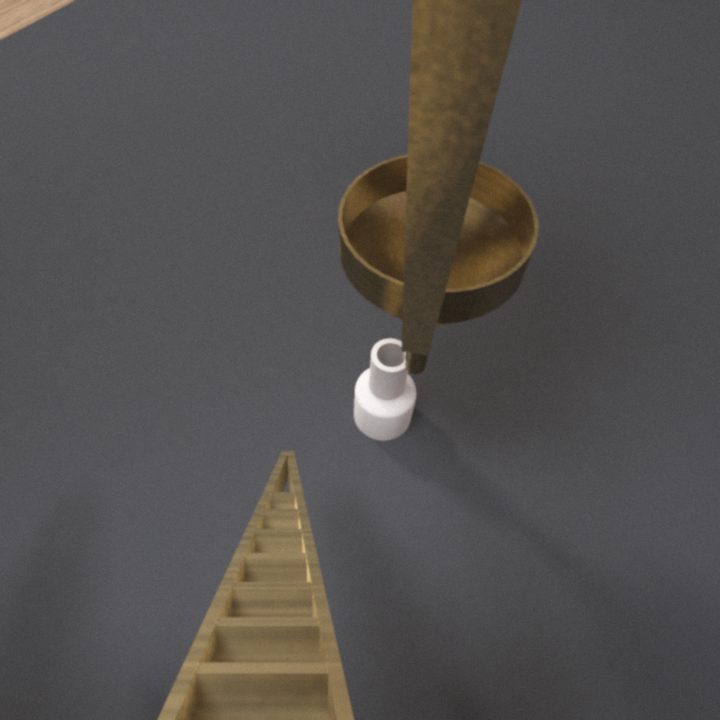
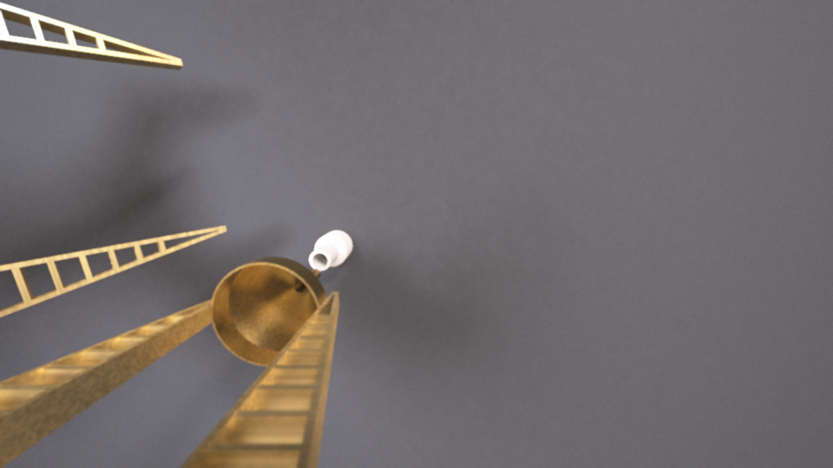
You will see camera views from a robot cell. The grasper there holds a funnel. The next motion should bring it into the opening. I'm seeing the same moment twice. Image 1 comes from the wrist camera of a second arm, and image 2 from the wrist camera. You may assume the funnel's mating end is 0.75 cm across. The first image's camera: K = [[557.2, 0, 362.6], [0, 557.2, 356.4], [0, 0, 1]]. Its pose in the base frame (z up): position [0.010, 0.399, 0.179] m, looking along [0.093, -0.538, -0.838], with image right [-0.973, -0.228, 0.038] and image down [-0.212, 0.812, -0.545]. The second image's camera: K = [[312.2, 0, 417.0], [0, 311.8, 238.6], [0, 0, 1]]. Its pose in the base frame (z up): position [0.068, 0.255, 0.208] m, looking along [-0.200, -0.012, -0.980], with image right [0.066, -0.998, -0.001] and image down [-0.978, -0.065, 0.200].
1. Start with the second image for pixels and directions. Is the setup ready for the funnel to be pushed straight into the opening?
Not yet. Tilt the funnel's tail end 2° down in the image, pivoting on its tip. Move the funnel 2.8 mm right and 7.6 mm up in the image. Then guide it straight in.
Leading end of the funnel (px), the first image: (415, 365)
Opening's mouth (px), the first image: (391, 354)
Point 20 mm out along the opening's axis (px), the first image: (397, 314)
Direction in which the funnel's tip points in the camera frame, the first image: [0.00, 0.55, 0.83]
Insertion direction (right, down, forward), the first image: [-0.04, 0.54, 0.84]
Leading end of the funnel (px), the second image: (315, 273)
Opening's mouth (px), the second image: (319, 260)
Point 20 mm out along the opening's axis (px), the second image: (307, 271)
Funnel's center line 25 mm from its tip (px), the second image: (298, 287)
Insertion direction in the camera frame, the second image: [0.00, -0.20, 0.98]
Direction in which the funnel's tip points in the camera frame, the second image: [0.00, -0.16, 0.99]
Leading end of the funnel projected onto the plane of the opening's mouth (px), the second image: (315, 273)
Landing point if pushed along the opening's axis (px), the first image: (415, 366)
